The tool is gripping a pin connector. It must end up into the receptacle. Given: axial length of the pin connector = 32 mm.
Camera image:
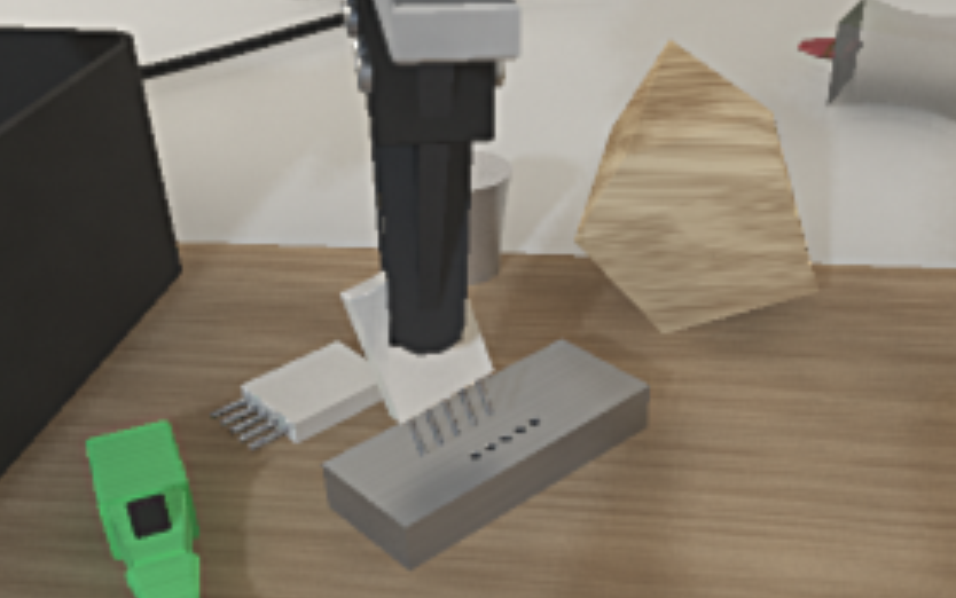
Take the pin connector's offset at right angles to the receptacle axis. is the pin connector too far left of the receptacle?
yes
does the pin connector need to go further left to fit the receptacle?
no
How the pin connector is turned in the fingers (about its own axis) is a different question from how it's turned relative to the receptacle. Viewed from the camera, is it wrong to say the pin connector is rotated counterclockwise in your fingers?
No
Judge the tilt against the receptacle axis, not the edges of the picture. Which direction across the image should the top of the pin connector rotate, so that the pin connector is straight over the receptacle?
Right
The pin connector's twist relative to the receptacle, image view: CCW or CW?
CW
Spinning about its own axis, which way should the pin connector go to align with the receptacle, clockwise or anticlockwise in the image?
It should go anticlockwise.
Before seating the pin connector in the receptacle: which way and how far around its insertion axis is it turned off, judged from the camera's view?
clockwise 10°
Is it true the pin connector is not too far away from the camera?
Yes
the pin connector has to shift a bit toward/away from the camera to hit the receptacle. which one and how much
away, 2.3 mm
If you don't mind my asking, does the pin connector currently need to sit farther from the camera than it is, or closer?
farther
